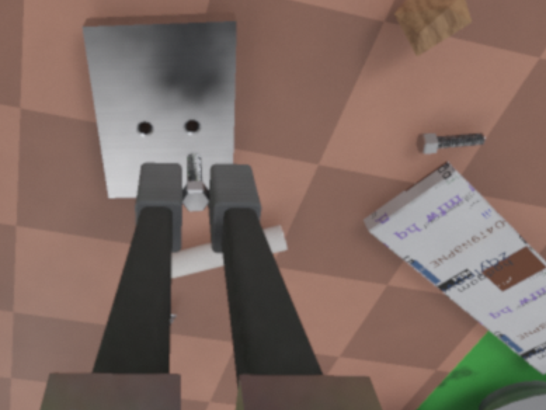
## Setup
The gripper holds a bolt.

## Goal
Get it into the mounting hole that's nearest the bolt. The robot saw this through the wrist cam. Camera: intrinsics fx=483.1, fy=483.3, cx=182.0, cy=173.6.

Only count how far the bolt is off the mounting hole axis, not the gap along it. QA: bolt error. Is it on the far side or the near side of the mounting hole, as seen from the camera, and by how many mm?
Far side, 1 mm
